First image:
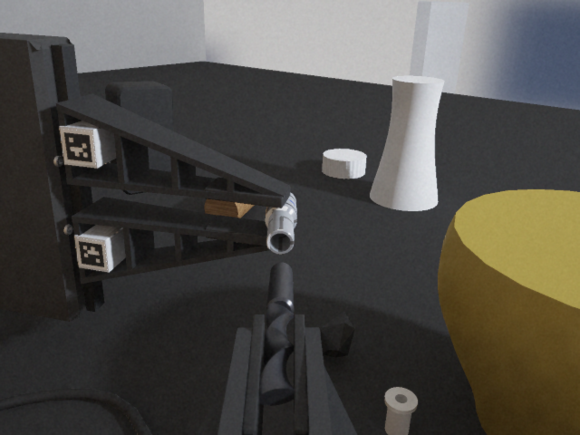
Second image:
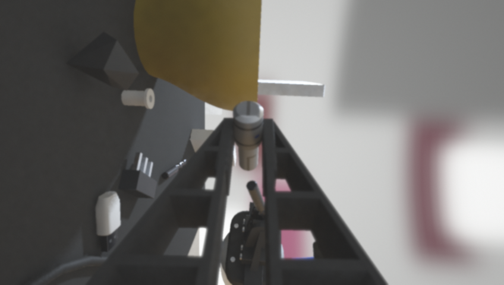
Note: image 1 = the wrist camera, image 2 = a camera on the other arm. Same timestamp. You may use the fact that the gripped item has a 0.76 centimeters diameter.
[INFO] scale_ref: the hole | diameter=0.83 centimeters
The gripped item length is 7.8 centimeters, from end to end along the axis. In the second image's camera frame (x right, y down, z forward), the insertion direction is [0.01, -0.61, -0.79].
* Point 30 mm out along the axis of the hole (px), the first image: (278, 281)
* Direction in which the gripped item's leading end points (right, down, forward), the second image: [-0.20, -0.60, -0.77]
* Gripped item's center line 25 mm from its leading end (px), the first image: (280, 298)
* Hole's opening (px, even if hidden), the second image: (248, 163)
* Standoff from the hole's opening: 27.2 mm
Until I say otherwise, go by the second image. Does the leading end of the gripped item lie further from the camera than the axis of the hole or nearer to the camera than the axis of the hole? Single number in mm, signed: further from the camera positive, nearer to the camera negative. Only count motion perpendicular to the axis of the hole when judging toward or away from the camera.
0.7
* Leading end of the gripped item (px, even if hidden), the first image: (281, 272)
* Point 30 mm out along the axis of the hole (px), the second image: (248, 187)
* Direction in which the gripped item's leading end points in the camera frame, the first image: [-0.01, -0.20, 0.98]
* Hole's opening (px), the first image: (280, 242)
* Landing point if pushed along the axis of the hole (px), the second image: (251, 162)
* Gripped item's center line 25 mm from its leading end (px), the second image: (258, 201)
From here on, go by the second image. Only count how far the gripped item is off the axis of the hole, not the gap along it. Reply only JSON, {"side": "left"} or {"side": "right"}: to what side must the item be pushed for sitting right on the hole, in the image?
{"side": "left"}
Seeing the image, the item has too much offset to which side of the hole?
The right
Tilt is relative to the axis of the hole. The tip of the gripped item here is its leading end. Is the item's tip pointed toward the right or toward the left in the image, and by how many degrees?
Toward the left, 12°
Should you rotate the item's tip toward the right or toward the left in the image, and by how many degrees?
Toward the right, 12°
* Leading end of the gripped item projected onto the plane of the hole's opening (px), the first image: (282, 238)
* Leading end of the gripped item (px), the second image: (251, 184)
